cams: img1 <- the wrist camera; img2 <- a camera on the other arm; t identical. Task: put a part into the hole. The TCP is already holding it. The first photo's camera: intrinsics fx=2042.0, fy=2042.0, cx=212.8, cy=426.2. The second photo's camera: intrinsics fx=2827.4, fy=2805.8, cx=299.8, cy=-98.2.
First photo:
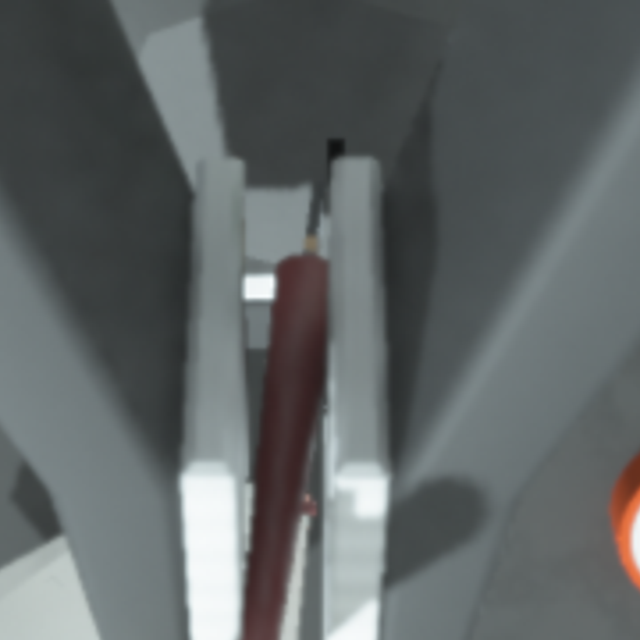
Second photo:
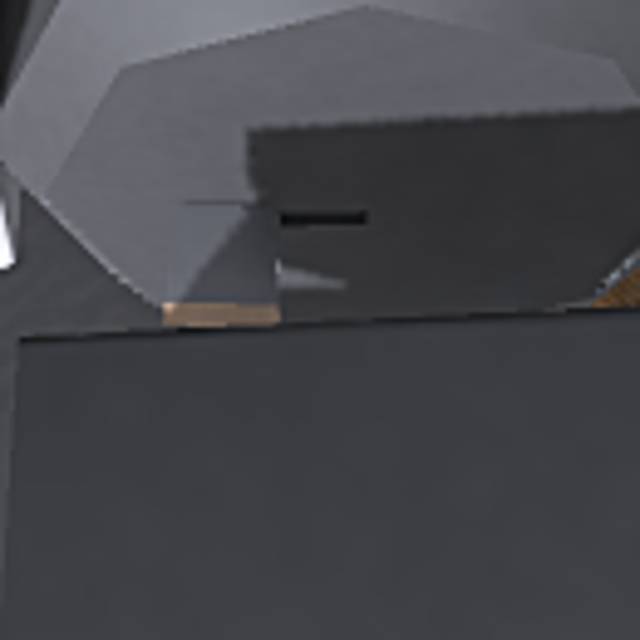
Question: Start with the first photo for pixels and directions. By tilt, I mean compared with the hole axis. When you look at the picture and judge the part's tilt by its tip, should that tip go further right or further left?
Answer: The tip should go further left.
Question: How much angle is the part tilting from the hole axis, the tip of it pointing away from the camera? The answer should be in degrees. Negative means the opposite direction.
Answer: -2
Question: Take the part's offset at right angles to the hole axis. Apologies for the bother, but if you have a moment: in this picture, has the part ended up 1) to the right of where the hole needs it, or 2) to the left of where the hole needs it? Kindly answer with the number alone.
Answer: 2
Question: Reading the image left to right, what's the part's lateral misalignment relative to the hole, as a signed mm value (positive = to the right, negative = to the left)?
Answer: -1.0 mm
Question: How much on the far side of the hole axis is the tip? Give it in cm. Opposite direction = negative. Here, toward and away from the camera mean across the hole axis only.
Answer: 0.28
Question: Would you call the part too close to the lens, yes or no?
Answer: No
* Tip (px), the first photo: (318, 201)
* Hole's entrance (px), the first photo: (336, 164)
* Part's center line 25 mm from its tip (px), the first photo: (266, 585)
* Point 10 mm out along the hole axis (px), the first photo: (337, 303)
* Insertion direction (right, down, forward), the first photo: [0.03, -0.80, 0.60]
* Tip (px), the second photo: (228, 211)
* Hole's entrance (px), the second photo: (310, 218)
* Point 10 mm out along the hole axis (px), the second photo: (310, 485)
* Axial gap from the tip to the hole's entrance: 0.02 cm
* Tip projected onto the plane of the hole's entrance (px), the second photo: (228, 205)
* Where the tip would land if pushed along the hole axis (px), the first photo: (318, 198)
